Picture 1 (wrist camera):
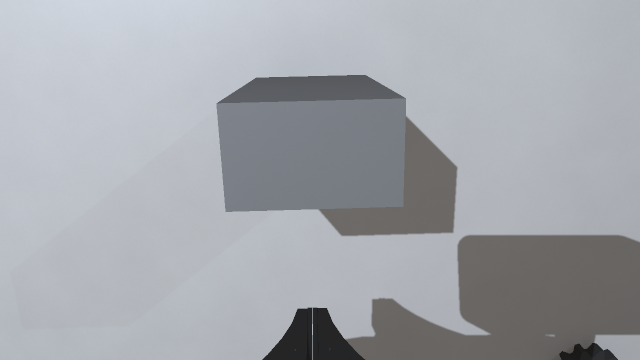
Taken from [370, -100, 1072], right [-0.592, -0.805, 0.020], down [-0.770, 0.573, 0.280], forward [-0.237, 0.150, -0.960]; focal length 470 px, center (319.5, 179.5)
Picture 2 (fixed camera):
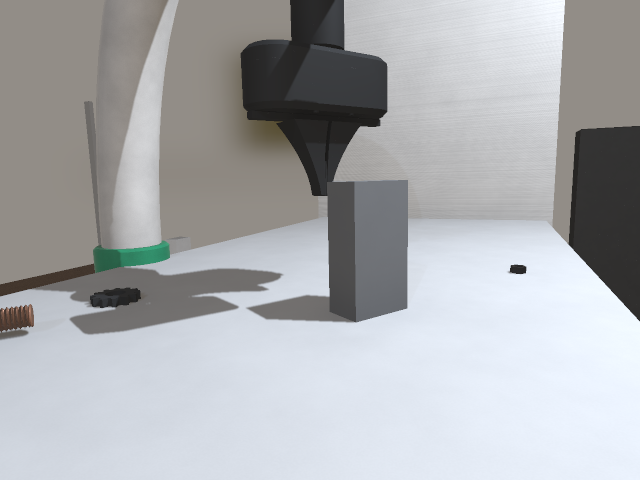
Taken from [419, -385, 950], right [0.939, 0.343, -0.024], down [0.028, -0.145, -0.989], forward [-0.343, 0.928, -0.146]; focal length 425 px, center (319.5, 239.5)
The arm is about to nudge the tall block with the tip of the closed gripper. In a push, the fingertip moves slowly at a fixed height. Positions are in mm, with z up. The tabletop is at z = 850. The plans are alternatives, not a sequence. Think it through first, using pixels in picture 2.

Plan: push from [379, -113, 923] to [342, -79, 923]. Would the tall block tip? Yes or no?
Center of mass: [368, 246]
Path: [409, 217] to [364, 212]
The push is 73 mm up, and the edge of the base is 15 mm past the center of mass.
Tipping takes table friction over about 0.2, and most tables have more.
Answer: Yes

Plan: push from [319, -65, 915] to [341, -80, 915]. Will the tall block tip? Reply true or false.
Center of mass: [368, 246]
Path: [341, 220] to [363, 223]
The push is 65 mm up, and the edge of the base is 15 mm past the center of mass.
Tipping takes table friction over about 0.2, and most tables have more.
Answer: true
